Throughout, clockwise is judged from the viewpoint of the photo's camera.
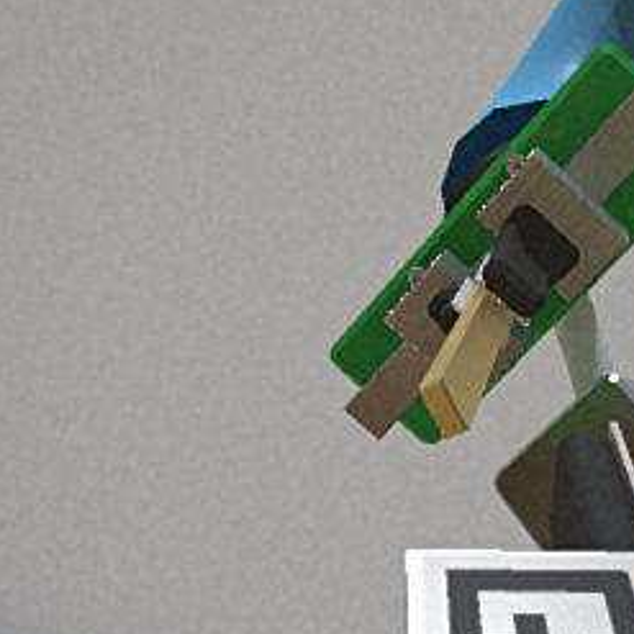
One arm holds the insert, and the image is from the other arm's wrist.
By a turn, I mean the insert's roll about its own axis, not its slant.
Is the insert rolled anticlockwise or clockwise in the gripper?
Clockwise
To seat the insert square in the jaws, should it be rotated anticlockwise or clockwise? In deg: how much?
Anticlockwise, 20.6°
